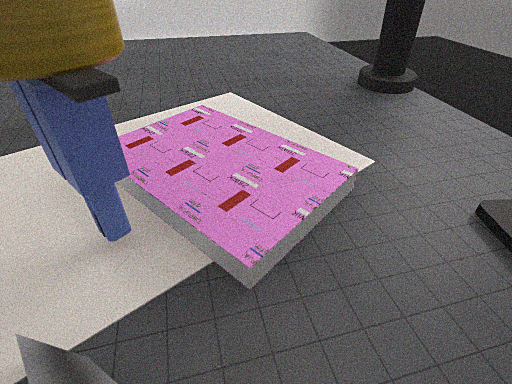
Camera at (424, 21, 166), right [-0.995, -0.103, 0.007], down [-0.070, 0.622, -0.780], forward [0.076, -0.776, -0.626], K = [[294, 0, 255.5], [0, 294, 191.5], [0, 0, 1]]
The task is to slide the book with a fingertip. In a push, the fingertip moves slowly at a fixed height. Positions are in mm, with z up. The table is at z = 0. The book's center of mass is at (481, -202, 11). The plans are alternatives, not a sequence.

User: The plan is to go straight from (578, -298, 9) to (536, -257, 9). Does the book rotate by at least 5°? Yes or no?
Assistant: No

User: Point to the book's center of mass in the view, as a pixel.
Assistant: (218, 167)

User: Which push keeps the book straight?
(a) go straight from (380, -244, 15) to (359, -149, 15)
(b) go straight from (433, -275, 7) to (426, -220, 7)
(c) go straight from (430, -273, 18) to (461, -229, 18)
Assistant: (c)

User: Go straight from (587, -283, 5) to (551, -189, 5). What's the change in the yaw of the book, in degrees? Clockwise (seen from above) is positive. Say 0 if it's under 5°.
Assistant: -23

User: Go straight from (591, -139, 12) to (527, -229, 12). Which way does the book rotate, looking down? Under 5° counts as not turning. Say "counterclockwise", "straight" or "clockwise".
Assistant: clockwise

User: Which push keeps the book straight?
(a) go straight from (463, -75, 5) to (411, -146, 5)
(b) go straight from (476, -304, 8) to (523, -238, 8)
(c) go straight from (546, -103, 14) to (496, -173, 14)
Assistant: (c)

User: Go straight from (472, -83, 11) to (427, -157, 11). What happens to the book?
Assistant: It slides, and turns counterclockwise by about 25° (seen from above).
